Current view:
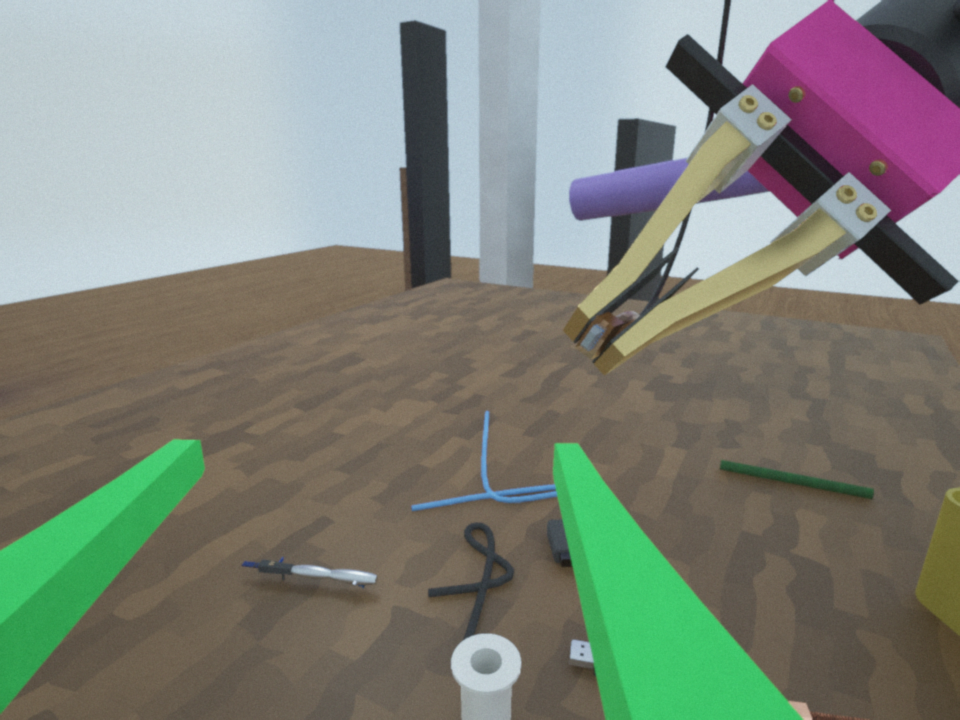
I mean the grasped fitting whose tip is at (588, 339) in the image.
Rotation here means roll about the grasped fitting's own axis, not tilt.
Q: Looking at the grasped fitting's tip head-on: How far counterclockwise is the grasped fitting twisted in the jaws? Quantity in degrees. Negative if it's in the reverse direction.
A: +12

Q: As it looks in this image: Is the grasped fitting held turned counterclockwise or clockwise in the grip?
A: counterclockwise
